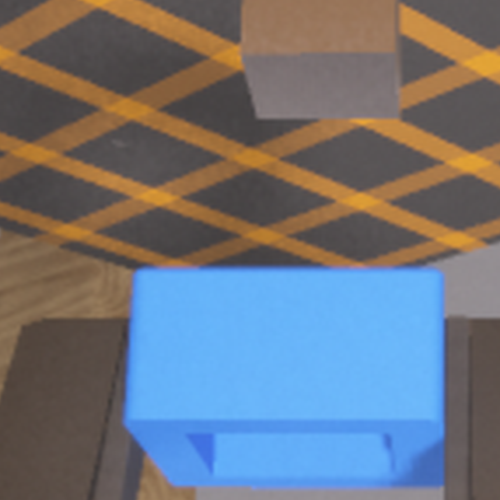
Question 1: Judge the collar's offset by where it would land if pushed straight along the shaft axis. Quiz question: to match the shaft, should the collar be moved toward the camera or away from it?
Toward it
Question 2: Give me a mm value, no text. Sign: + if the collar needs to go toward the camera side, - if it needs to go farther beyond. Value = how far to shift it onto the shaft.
4.5
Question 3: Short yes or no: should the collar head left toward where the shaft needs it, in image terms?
No
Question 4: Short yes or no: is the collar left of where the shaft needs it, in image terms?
Yes
